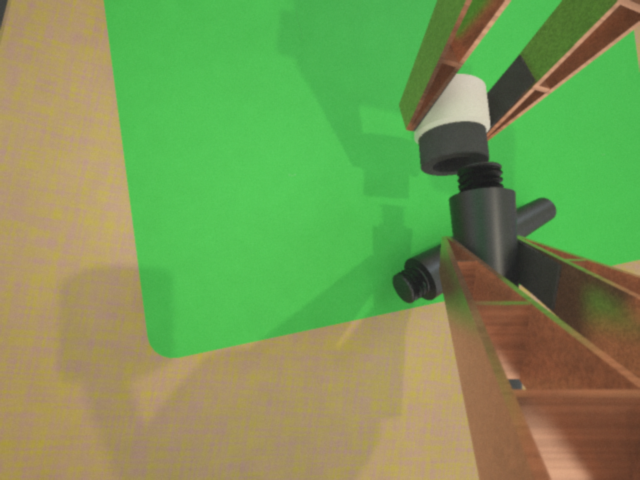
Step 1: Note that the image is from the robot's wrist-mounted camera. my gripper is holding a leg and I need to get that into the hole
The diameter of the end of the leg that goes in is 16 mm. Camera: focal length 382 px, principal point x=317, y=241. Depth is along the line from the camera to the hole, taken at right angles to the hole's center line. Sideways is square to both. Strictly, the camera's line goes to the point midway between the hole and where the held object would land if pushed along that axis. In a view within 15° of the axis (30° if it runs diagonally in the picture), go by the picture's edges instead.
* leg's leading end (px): x=479, y=168
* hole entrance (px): x=454, y=165
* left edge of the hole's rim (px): x=432, y=168
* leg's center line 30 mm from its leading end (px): x=484, y=248
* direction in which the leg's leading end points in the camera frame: [-0.01, -0.99, 0.16]
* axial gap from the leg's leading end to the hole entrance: 4 mm
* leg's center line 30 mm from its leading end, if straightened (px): x=487, y=247
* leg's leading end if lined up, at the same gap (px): x=455, y=175
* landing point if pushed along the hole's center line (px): x=477, y=158
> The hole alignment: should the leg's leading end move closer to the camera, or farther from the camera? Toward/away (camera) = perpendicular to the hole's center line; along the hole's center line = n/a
farther
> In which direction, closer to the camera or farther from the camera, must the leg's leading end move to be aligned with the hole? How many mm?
farther, 4 mm
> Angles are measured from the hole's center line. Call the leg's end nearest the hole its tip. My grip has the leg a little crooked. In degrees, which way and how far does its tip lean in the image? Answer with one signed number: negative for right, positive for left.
-2°
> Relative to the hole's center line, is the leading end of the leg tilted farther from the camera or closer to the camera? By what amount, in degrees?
0°
